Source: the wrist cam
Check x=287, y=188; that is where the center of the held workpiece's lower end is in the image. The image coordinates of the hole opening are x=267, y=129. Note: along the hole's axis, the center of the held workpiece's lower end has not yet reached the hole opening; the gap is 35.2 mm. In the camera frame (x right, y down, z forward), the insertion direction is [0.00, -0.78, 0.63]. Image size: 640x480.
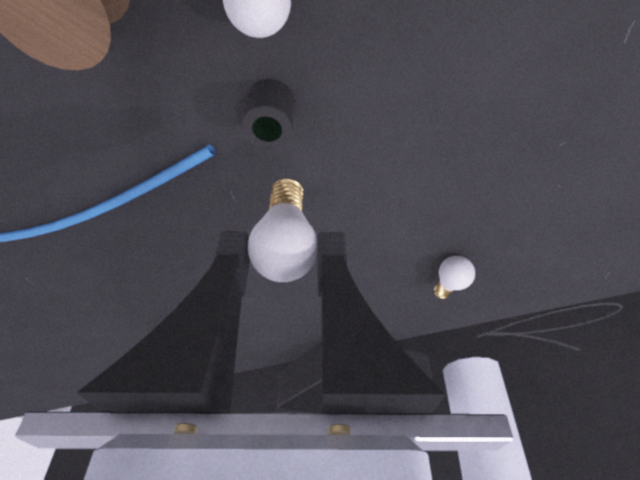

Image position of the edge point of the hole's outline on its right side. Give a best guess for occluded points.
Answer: x=282, y=131

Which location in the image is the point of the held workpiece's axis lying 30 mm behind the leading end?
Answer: x=282, y=256

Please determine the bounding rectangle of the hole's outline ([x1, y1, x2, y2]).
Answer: [252, 116, 282, 141]

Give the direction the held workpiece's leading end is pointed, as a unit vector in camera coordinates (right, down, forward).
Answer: [0.00, -0.83, 0.55]

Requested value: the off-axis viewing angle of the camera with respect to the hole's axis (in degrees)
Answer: 36 deg

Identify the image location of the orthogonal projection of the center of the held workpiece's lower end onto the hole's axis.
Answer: x=258, y=185

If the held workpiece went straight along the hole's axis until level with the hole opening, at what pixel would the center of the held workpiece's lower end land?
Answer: x=291, y=132

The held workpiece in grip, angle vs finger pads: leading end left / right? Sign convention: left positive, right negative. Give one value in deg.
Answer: 0

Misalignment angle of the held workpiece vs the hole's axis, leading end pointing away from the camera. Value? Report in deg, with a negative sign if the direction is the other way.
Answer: -5
